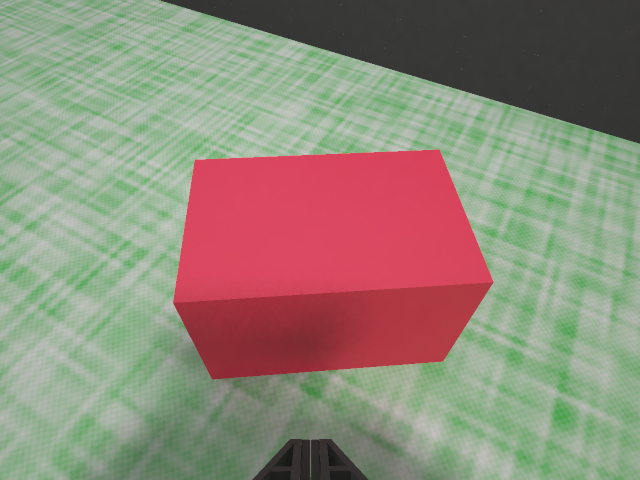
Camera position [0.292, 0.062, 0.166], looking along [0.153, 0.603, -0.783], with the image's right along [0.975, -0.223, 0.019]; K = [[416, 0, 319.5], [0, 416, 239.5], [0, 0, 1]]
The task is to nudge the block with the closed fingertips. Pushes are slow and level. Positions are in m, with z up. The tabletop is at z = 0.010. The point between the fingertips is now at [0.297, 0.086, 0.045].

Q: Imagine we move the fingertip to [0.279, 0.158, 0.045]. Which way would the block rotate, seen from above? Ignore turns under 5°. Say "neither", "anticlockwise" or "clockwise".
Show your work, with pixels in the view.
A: The push goes from [310, 449] to [219, 249].
In the view, it goes mostly up.
The center of mass is at [324, 265]. Projected to the push's height, it's at [325, 256].
The push's line passes left of the center of mass.
Pushing up, left of the center of mass, turns it clockwise.
Answer: clockwise
